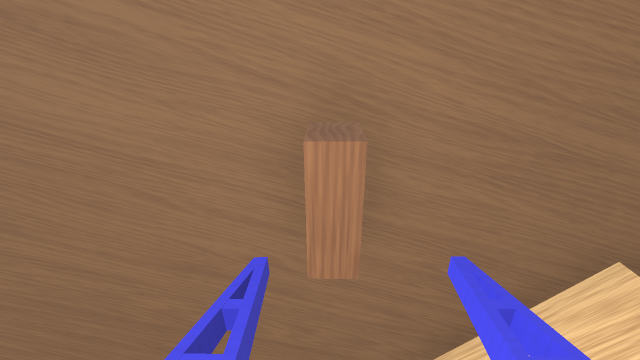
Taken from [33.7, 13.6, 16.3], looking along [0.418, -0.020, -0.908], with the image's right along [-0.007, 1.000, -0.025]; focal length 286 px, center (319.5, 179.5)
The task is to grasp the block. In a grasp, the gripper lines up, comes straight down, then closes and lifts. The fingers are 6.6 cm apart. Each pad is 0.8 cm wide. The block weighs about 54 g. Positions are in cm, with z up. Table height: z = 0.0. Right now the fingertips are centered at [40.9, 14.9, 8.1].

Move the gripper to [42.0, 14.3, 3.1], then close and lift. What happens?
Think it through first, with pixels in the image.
Open fingertips: [275, 218] and [398, 217]
Their height above the table: 3.1 cm
Way in: clear.
The fingers overlap it by 0.7 cm from their tips.
Width at the pads: 2.8 cm
Once gripped, the pads press on it head-on.
Weight: about 54 g
Center of mass: [333, 200], 0.4 cm horizontally from the middle of where it's gripped
The pads can hold that.
Answer: It's held firmly, and lifts cleanly.
